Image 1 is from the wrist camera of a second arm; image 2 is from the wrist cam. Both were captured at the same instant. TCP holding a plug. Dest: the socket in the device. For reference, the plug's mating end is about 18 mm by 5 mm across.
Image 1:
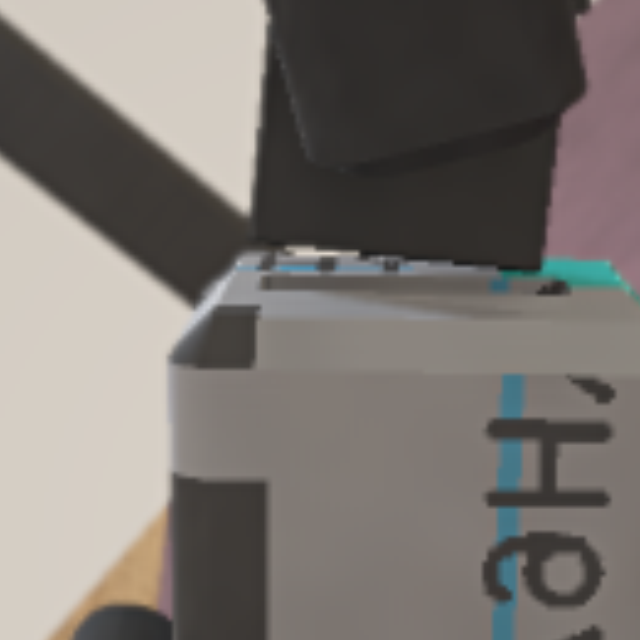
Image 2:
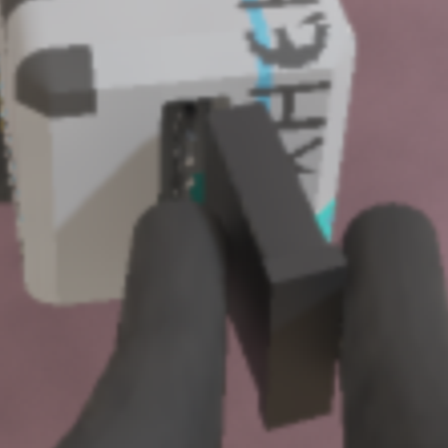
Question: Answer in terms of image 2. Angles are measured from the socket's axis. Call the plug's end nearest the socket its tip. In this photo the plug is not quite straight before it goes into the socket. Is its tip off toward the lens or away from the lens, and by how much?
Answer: Toward the lens, 6.6°

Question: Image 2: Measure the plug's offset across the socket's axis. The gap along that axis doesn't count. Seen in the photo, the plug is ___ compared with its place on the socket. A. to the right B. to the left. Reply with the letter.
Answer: A

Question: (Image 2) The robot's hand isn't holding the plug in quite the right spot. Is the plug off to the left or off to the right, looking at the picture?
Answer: It's off to the right.

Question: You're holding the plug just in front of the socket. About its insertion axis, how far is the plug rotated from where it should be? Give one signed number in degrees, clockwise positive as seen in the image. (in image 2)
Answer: -4.2°

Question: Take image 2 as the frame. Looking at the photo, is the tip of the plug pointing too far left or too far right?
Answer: It's pointing too far left.

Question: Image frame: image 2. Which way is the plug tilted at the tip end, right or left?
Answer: Left

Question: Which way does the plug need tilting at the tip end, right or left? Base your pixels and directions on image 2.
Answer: Right
